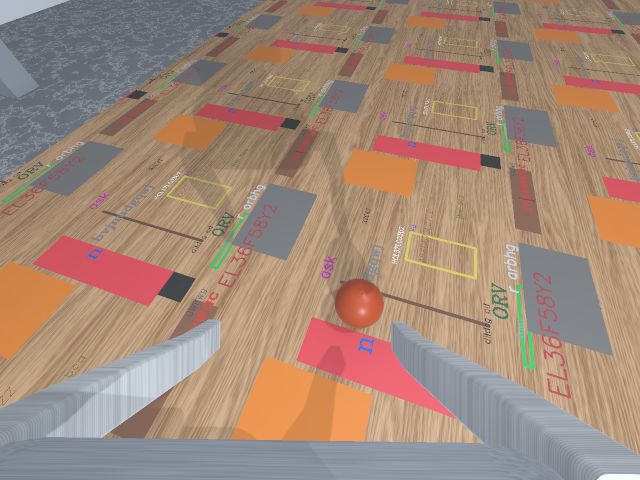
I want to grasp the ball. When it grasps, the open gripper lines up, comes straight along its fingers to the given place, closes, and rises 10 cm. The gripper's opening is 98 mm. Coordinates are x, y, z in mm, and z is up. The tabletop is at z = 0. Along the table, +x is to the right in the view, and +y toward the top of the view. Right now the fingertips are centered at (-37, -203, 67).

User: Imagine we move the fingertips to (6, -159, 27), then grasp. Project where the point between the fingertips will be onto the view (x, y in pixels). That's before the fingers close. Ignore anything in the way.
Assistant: (364, 292)

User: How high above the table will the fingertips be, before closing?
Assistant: 27 mm

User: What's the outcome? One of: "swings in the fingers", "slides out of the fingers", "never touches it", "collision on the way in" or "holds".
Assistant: holds
